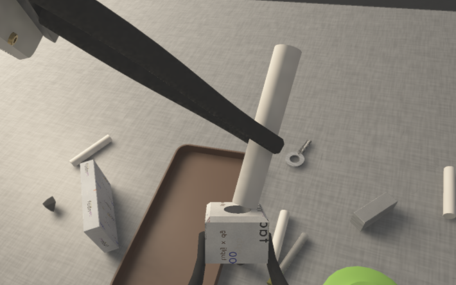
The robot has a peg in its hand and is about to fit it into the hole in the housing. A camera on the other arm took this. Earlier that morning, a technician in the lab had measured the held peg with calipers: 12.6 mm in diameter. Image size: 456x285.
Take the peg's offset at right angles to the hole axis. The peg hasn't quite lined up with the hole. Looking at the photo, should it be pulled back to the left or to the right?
It should be pulled back to the left.

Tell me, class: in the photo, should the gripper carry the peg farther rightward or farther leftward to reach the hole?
It should carry it farther leftward.

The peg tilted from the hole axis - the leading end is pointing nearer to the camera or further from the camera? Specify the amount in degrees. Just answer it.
7° nearer

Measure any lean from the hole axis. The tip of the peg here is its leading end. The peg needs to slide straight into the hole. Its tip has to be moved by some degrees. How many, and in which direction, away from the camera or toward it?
7 degrees, away from the camera.

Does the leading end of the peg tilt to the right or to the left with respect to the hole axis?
Left

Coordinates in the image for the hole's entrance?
(237, 209)

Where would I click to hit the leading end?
(244, 204)

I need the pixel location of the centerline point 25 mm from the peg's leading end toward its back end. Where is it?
(258, 155)

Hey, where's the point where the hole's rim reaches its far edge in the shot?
(237, 205)

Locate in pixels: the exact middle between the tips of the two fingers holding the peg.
(272, 146)

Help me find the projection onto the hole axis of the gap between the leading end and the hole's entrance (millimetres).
2

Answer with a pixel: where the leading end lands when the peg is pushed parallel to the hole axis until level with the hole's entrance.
(244, 208)

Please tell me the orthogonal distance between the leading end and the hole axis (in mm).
4
